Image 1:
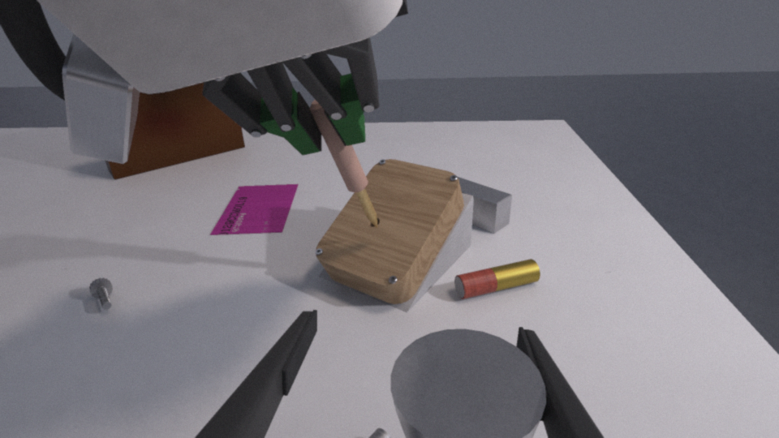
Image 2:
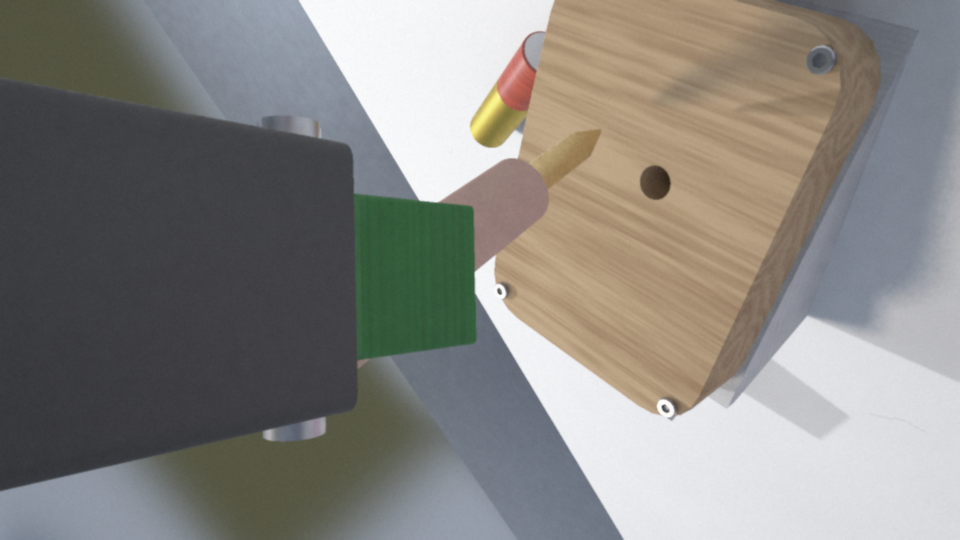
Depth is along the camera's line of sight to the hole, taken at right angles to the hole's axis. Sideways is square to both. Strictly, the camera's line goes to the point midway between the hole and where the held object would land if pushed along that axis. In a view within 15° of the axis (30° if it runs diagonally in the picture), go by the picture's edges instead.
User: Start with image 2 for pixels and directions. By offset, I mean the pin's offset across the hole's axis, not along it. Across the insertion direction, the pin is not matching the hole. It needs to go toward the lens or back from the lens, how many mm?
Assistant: Toward the lens, 4.3 mm.

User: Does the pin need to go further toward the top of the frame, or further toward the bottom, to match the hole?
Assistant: Further toward the bottom

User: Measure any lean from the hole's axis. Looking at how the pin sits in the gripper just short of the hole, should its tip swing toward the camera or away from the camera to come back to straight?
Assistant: Its tip should swing 4.1° toward the camera.

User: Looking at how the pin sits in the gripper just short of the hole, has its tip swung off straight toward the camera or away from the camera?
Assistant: Its tip has swung 4.1° away from the camera.

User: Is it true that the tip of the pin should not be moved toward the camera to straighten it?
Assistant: No

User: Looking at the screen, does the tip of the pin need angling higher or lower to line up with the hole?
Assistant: Lower

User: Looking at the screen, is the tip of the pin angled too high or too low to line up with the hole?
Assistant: Too high
